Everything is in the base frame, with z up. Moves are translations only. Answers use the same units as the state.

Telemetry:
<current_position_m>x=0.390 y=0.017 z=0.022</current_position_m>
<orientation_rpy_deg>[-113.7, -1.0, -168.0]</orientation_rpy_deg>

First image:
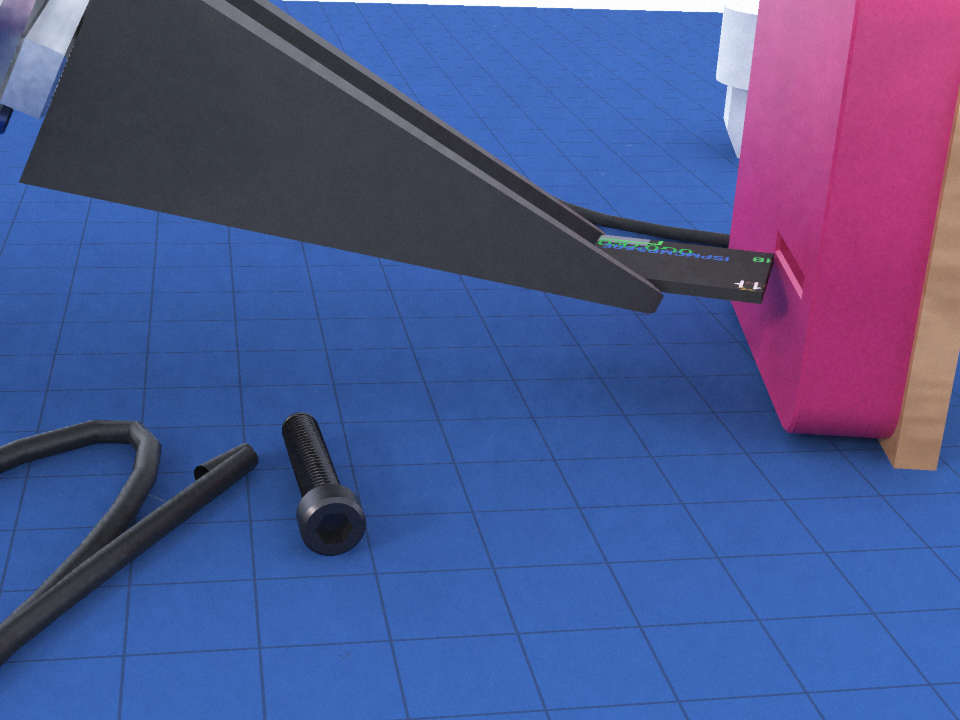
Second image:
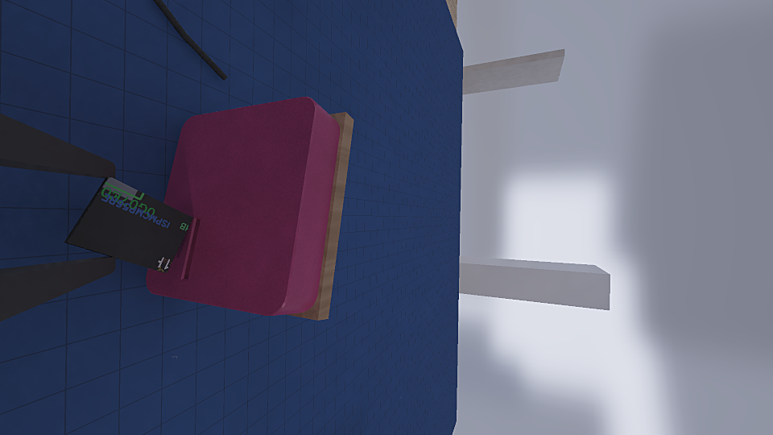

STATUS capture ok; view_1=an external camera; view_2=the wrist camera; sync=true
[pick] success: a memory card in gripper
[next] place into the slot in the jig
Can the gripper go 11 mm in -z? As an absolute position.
x=0.390 y=0.017 z=0.011
